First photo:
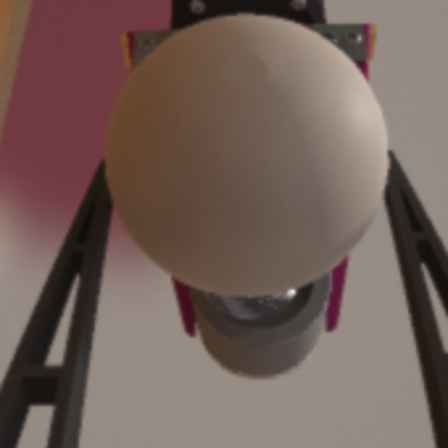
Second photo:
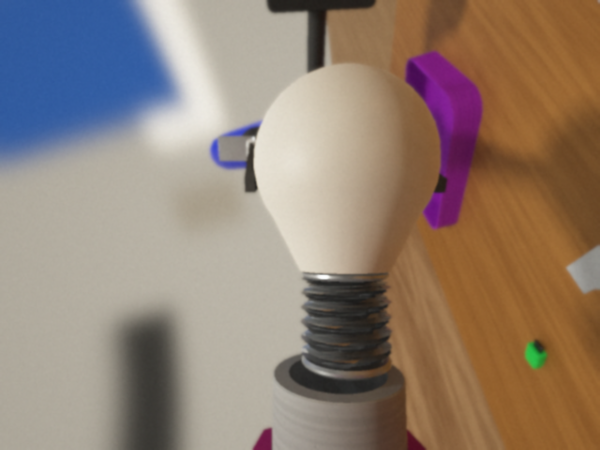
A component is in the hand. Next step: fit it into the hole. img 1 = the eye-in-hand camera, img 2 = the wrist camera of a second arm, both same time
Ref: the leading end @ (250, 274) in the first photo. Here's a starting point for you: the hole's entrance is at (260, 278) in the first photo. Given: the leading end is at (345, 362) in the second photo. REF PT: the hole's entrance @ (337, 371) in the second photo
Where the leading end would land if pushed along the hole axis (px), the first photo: (250, 278)
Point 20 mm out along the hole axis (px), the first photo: (260, 244)
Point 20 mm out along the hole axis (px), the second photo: (336, 299)
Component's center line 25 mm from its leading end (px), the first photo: (249, 231)
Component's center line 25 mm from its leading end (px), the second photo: (344, 273)
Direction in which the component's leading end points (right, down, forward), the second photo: [0.00, 1.00, -0.08]
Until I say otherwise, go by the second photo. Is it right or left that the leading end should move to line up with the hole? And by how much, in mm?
2.4 mm left
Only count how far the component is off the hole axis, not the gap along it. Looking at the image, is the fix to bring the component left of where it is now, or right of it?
The fix is to bring it left.
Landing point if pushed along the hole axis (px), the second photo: (346, 371)
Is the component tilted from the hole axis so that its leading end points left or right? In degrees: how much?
0°
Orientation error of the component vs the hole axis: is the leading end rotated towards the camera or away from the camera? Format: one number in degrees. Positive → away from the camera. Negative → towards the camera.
-1
